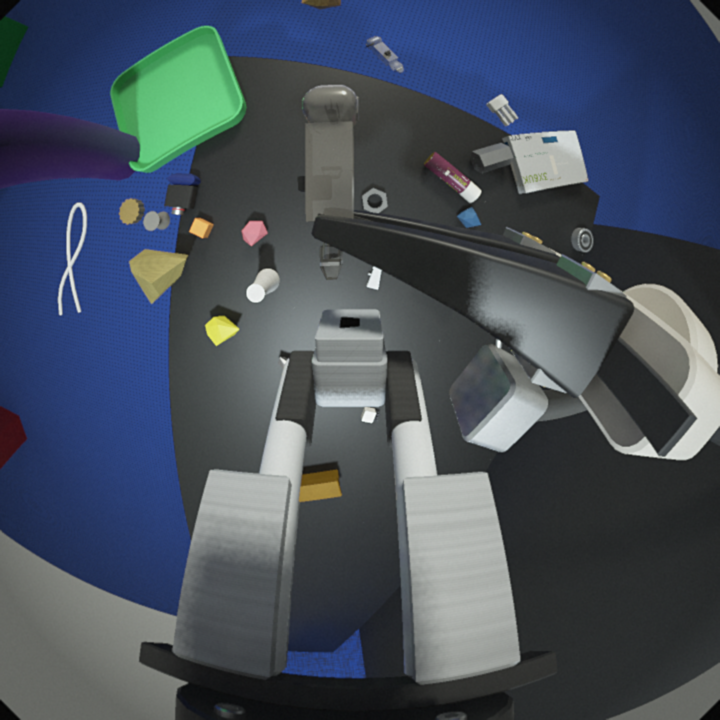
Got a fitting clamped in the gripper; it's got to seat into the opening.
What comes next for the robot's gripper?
Tilt the fitting's back end 5° closer to the camera, pivoting on its tip. Move the fitting 5.2 mm right and 0.7 mm closer to the camera. Then guide it straight in.
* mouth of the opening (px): (349, 322)
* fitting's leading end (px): (332, 278)
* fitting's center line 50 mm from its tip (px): (331, 117)
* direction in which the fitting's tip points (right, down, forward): [0.00, 0.90, 0.43]
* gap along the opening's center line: 14.4 mm
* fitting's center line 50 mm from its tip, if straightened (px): (329, 113)
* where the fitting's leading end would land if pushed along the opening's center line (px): (333, 321)
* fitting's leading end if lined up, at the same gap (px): (349, 278)
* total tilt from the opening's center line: 5°
